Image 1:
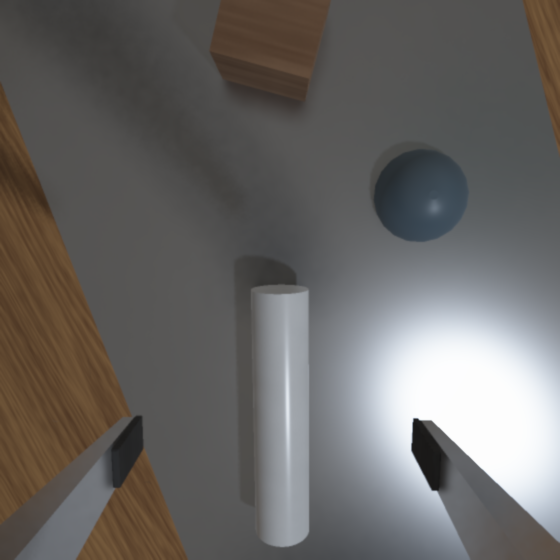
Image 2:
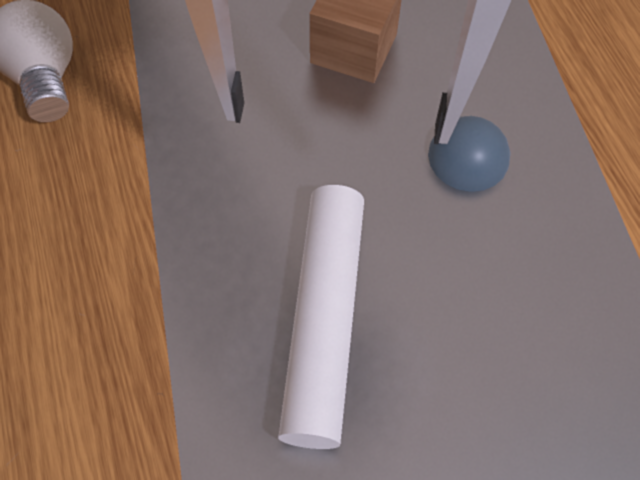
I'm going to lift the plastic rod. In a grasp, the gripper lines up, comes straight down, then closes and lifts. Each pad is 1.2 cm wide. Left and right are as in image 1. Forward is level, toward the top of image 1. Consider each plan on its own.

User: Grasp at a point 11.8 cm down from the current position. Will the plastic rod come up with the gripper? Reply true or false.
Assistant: true

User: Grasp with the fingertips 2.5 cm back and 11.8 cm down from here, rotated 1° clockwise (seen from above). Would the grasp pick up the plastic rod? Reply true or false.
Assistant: true

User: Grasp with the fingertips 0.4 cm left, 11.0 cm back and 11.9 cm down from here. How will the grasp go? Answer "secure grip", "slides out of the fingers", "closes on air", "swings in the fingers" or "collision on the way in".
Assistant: secure grip

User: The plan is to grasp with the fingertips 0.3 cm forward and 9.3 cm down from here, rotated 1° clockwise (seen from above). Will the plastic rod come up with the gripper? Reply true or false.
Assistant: false

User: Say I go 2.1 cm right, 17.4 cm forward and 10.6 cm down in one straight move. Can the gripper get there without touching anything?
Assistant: No.

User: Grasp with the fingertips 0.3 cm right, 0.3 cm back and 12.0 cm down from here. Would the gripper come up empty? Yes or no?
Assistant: No

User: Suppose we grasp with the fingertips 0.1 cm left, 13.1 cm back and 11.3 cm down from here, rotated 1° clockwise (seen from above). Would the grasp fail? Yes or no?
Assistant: Yes

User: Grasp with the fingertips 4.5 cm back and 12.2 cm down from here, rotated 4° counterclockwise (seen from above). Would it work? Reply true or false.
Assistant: true

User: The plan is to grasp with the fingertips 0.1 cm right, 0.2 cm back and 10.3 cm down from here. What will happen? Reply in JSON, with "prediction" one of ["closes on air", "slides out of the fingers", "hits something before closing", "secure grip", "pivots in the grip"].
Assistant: {"prediction": "slides out of the fingers"}

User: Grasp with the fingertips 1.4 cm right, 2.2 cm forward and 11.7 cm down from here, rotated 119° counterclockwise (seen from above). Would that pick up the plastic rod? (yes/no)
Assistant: no

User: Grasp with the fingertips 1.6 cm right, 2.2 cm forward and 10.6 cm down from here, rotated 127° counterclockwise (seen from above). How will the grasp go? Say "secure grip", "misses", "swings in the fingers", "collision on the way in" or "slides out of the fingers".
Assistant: slides out of the fingers

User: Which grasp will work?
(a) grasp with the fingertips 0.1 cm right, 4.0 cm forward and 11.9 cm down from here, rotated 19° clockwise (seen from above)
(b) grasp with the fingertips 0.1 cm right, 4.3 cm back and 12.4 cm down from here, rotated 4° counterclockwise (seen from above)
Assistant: (b)
